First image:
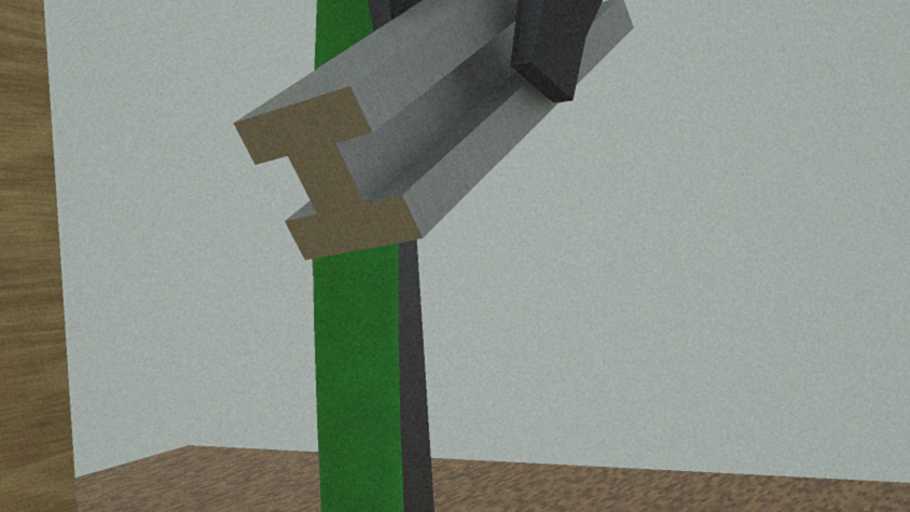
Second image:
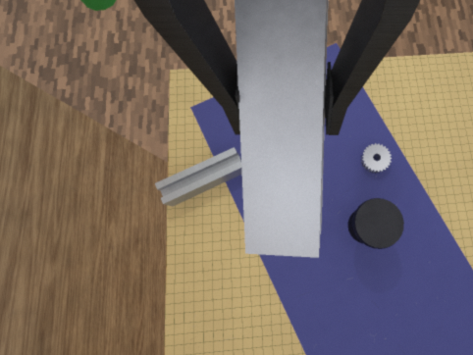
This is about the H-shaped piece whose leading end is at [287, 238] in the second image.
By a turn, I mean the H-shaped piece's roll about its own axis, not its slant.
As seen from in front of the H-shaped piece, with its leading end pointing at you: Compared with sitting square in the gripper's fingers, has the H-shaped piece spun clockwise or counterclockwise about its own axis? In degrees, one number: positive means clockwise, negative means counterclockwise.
-6

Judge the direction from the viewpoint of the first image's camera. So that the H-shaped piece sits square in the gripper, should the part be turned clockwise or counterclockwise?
Clockwise

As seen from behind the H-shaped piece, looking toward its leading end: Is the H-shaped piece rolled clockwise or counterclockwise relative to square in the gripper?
Clockwise

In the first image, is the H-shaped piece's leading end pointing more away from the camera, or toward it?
Toward
